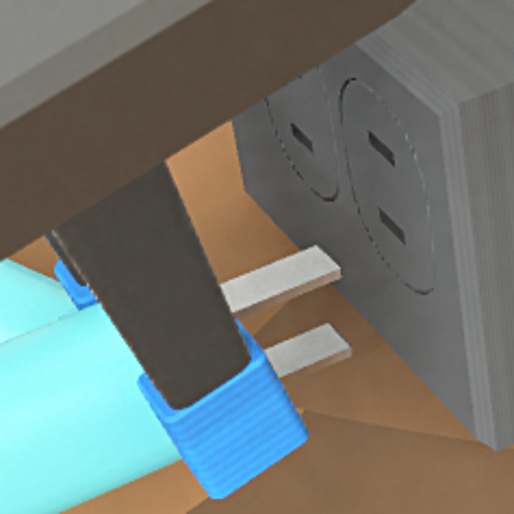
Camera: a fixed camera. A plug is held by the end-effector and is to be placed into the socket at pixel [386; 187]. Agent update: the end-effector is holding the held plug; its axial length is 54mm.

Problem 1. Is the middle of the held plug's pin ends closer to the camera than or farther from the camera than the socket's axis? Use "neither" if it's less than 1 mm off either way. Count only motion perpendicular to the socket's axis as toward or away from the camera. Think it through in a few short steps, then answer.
Tip at (336, 299), socket at (386, 187)
Gap along the axis ≈ 13.3 mm
Pushed straight in, it lands at (425, 262)
Its miss has a component of 8.0 px closer to the camera
Scale that way ≈ 2.55 px/mm
Offset = 8.0 / 2.55 = 3.1 mm
So: Closer
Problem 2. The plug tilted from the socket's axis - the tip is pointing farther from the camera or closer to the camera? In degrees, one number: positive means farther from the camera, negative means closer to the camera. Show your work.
Tip at (336, 299)
30 mm back along its center line: (125, 388)
If it were straight, that would be at (124, 388)
The difference has a component of 1.5 px closer to the camera
At about 1.56 px/mm, that's 1.5 / 1.56 = 1.0 mm
Its back end leans asin(1.0 / 30) = 2° that way, so its tip points farther from the camera
So: 2
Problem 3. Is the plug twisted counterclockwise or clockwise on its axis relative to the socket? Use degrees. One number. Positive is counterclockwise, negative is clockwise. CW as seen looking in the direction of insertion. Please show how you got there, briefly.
Across its tip, its midline runs from (330, 255) to (342, 342)
Matched to the socket, that would run from (330, 255) to (342, 342)
So it's rolled about 0°
So: 0
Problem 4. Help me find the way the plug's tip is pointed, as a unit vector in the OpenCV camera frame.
[0.85, -0.35, 0.40]
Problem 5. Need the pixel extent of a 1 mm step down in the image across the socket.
7.5
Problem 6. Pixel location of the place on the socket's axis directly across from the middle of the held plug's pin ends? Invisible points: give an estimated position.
(298, 223)
